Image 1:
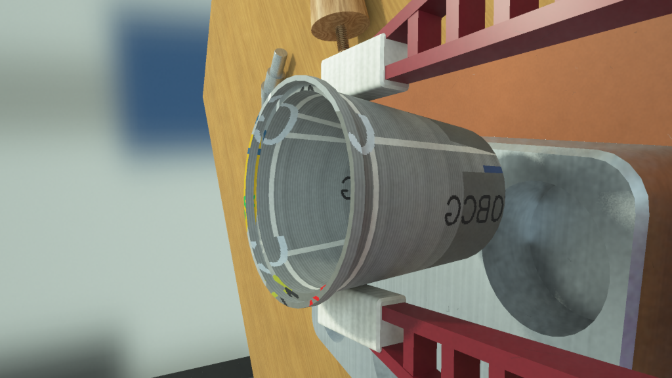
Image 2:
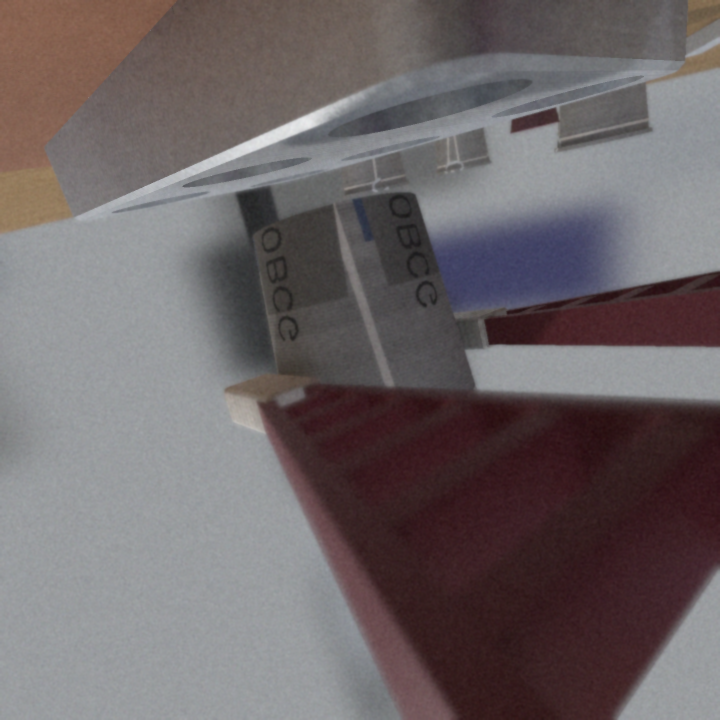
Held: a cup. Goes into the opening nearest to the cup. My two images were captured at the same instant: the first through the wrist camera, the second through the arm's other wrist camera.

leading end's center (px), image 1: [447, 193]
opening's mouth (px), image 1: [535, 257]
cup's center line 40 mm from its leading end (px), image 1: [306, 191]
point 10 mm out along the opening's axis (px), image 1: [503, 263]
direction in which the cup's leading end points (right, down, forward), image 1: [0.83, 0.01, 0.56]
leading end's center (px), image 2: [334, 218]
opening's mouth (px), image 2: [425, 111]
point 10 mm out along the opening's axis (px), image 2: [433, 170]
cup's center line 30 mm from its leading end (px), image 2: [370, 364]
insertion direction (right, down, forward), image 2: [-0.21, -0.91, -0.36]
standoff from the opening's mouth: 14 mm
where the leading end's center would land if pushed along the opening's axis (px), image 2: [316, 138]
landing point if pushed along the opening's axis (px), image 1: [493, 189]

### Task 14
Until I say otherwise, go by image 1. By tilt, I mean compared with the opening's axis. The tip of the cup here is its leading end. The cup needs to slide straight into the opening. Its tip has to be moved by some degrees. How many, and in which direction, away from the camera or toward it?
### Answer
10.6 degrees, toward the camera.

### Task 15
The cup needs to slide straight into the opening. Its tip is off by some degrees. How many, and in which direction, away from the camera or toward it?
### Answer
10.6 degrees, away from the camera.

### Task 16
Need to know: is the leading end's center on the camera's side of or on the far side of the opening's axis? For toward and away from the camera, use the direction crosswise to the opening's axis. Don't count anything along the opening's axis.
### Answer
far side

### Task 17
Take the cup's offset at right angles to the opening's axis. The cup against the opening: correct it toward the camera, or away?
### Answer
toward the camera
